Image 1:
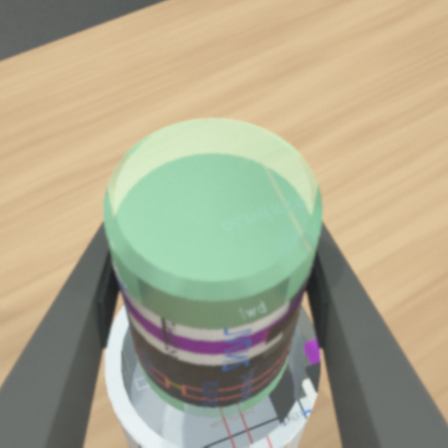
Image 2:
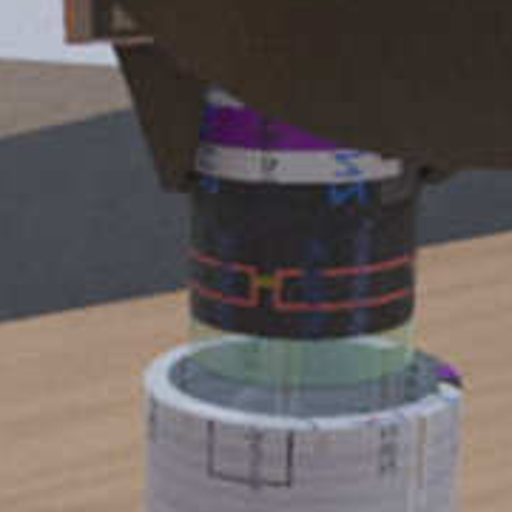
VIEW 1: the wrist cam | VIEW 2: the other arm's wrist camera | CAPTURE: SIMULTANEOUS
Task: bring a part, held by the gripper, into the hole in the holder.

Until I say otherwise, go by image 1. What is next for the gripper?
It's lined up and straight, so push it straight in.
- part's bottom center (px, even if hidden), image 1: [212, 341]
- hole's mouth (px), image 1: [212, 353]
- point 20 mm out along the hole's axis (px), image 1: [212, 315]
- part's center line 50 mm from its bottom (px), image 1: [212, 220]
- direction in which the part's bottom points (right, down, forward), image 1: [0.00, 0.63, 0.77]
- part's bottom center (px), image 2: [298, 363]
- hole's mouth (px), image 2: [300, 374]
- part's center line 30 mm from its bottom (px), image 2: [304, 173]
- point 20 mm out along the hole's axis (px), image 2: [304, 249]
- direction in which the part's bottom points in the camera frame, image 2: [0.04, 0.95, 0.32]
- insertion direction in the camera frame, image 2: [0.04, 0.95, 0.32]
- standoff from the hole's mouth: 1 mm
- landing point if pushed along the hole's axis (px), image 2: [298, 370]
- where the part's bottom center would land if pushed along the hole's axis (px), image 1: [212, 343]
